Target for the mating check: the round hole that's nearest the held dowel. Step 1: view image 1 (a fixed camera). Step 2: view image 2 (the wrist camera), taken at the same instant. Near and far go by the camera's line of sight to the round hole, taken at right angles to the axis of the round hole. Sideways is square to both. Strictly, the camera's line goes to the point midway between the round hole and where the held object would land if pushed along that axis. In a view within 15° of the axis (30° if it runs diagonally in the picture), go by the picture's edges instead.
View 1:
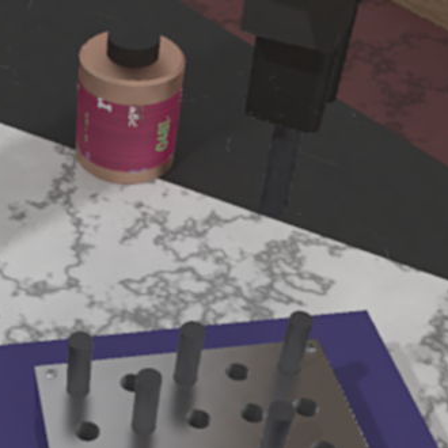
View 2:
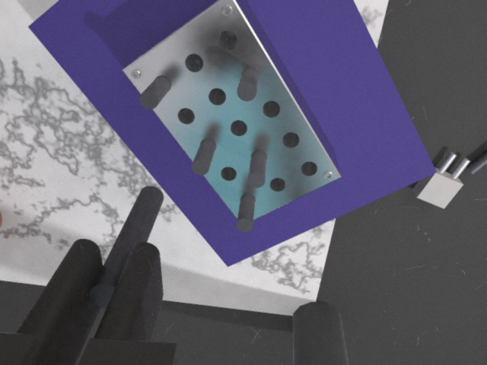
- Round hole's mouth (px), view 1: [237, 371]
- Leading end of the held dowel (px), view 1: [272, 207]
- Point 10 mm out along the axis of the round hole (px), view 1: [241, 354]
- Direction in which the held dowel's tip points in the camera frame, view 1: [-0.03, 0.68, 0.73]
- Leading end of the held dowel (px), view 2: [151, 196]
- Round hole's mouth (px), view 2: [186, 116]
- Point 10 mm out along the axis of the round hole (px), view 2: [182, 122]
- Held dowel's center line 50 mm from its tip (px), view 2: [107, 295]
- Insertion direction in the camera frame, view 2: [0.08, -0.49, 0.87]
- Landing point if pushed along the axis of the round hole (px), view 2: [193, 116]
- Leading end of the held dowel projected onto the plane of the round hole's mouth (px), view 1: [234, 378]
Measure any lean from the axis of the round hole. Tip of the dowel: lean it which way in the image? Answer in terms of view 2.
Right
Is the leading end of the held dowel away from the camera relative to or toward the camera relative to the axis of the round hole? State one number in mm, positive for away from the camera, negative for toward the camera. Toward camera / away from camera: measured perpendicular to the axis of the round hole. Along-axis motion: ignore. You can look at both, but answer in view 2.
-2
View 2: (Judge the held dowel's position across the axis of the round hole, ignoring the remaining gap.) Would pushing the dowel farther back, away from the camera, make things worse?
No
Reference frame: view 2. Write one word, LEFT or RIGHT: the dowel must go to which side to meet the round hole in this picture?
LEFT
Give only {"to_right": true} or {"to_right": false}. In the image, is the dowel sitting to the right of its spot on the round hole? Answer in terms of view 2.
{"to_right": true}
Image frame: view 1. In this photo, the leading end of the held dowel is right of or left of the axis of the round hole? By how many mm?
0 mm
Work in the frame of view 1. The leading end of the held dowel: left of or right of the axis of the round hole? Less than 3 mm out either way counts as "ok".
ok
